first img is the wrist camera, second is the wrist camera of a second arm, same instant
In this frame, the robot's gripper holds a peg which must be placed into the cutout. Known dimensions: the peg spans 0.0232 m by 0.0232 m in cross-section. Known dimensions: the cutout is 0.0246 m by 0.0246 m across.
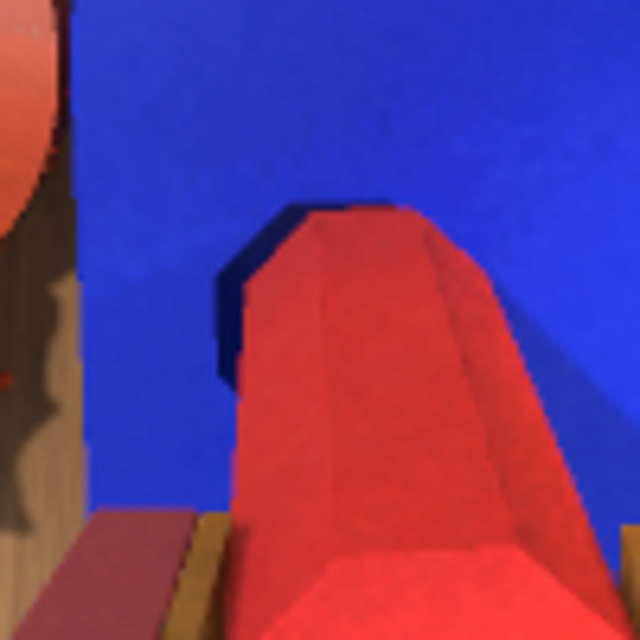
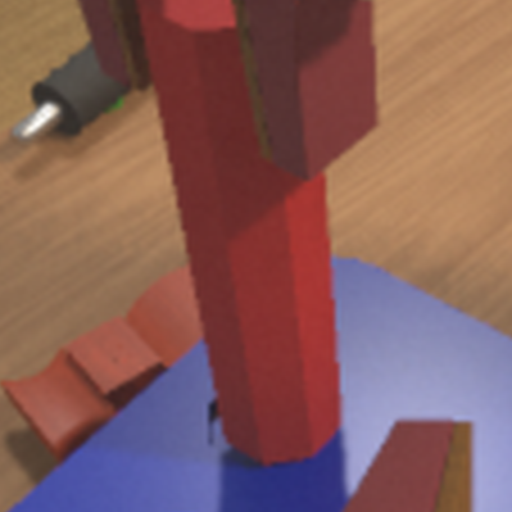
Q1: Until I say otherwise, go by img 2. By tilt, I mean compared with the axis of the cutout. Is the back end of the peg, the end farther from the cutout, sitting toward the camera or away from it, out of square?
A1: Toward the camera
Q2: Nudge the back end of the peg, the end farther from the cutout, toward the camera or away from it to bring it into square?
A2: Away from it
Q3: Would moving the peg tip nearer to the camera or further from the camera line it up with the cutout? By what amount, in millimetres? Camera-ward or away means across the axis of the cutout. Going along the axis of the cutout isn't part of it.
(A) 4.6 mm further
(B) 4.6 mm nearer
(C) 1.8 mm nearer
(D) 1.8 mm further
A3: D
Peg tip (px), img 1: (368, 326)
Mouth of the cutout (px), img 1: (340, 326)
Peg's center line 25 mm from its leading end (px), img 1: (378, 391)
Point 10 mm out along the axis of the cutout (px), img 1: (337, 350)
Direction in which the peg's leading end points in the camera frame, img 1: [-0.04, -0.25, 0.97]
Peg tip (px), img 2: (281, 412)
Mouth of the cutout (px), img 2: (270, 416)
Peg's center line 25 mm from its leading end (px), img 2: (270, 333)
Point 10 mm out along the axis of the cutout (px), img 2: (263, 385)
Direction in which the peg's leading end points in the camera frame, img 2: [-0.07, 0.62, 0.78]
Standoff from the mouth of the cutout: 2.6 mm
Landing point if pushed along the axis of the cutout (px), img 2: (283, 420)
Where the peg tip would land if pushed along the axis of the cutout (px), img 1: (368, 320)
